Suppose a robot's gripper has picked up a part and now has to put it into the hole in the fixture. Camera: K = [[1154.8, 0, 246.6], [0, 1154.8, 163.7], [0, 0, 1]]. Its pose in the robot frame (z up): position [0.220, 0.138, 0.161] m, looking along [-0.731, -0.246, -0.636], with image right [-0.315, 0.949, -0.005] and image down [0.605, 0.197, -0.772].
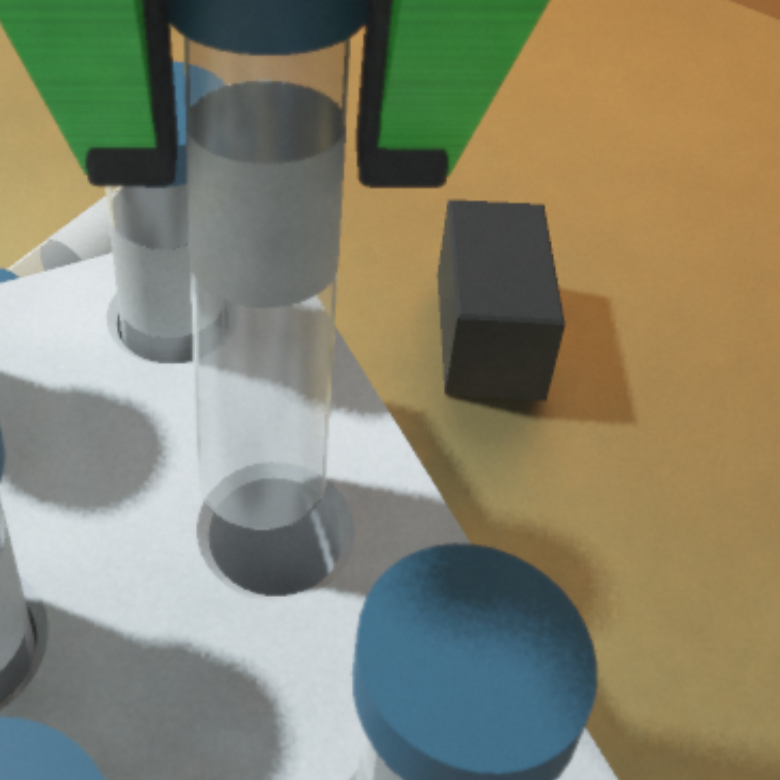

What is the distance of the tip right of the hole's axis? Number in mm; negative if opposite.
-1.7
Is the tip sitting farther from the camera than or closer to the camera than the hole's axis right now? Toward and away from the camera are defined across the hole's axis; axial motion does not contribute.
farther
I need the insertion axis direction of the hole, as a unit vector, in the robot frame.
[0.00, 0.00, -1.00]
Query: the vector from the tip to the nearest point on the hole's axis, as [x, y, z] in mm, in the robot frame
[1.3, 2.2, 0.0]
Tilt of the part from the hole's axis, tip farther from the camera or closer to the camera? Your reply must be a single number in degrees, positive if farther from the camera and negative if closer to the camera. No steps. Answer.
-6
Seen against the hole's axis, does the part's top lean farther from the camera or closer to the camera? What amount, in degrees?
6° farther
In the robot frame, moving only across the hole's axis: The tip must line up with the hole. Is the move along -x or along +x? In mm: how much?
1.3 mm +x
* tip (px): [261, 483]
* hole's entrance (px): [275, 528]
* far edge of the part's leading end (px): [262, 440]
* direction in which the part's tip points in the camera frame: [0.00, 0.84, 0.55]
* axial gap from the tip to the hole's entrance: 6.3 mm
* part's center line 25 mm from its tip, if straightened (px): [262, 340]
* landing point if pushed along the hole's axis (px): [261, 513]
